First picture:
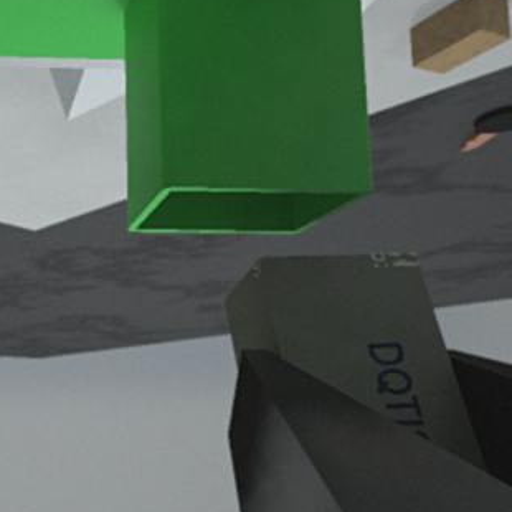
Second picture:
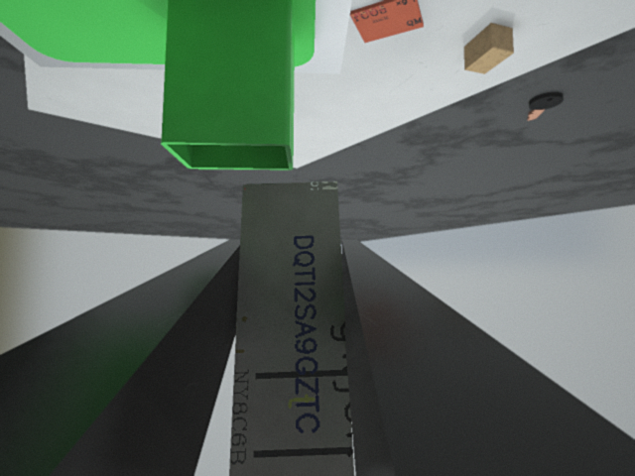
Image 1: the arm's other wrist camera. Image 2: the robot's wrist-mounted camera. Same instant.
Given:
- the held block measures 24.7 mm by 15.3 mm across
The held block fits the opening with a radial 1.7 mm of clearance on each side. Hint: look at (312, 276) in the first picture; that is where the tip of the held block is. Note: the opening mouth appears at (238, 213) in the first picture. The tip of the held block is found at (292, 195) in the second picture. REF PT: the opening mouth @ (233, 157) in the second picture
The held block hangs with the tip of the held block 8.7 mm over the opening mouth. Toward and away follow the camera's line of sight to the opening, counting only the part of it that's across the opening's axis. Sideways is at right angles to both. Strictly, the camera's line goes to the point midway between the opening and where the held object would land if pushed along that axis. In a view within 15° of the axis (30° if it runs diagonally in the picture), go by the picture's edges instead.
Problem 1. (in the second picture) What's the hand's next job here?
Tilt the held block's rear end 16° away from the camera, pivoting on its tip. Twist it 2° clockwise, as seen from its rear end. Shift the held block 16.0 mm left and 4.5 mm towards the camera. Then push it straight in.
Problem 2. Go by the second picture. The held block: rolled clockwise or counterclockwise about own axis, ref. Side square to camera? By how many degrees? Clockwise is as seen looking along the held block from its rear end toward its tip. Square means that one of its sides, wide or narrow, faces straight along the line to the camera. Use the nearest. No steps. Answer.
counterclockwise, 4°
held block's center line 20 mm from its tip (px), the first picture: (341, 389)
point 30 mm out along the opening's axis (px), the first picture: (245, 402)
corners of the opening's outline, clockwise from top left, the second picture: (166, 144), (284, 146), (288, 168), (191, 167)
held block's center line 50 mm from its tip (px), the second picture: (293, 386)
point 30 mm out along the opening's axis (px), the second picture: (230, 271)
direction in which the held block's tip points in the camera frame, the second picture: [-0.04, -0.93, 0.36]
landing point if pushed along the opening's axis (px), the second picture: (292, 165)
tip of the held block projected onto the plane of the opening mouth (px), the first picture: (310, 226)
